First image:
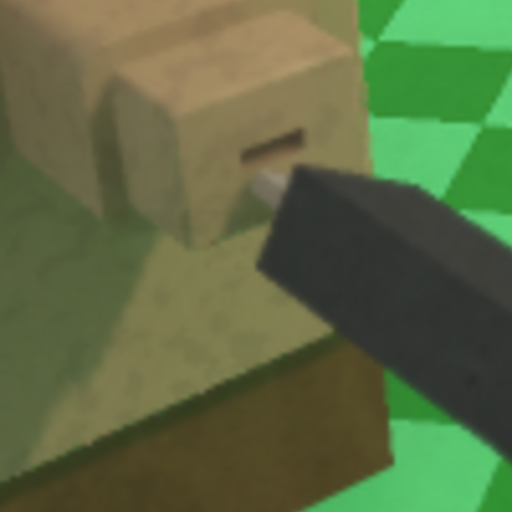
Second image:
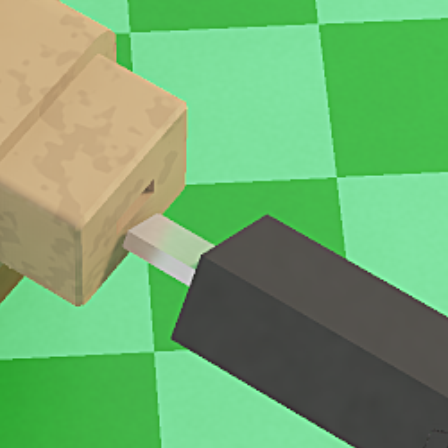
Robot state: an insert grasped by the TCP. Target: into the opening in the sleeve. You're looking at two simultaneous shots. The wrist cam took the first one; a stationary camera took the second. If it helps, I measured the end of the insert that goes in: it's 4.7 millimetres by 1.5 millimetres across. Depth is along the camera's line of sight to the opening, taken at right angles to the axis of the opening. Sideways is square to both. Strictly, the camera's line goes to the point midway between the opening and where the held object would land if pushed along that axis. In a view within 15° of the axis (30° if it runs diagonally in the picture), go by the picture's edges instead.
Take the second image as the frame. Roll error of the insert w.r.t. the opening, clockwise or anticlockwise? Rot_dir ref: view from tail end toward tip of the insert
Clockwise

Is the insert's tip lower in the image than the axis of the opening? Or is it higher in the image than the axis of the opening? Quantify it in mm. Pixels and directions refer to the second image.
Lower, 1 mm

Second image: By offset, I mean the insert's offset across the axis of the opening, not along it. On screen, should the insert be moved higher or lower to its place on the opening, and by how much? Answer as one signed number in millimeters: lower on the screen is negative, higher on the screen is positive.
+1 mm

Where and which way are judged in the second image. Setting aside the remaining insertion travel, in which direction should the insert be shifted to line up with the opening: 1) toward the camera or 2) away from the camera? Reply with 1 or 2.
1

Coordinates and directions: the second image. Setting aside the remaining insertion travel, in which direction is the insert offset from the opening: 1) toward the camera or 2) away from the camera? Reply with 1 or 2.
2

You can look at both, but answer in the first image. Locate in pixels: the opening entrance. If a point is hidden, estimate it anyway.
(273,150)

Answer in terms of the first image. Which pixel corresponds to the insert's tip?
(280,184)

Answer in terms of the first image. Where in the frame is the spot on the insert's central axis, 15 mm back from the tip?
(401,270)

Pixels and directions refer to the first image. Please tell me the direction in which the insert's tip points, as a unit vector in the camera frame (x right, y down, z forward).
[-0.68, -0.34, 0.65]

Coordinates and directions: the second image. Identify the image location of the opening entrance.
(135,207)

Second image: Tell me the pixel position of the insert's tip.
(139,229)

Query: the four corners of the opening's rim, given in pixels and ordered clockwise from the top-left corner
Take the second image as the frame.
(154,178), (153,192), (116,236), (116,222)

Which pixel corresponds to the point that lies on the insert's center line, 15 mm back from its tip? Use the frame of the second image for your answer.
(302,324)

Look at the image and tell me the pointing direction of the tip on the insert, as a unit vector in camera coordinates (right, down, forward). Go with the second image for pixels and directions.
[-0.82, -0.47, 0.34]

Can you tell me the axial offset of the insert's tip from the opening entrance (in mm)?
0 mm

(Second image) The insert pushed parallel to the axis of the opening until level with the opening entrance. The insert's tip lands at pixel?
(134,226)

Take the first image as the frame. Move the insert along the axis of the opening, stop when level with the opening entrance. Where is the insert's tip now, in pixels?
(276,181)
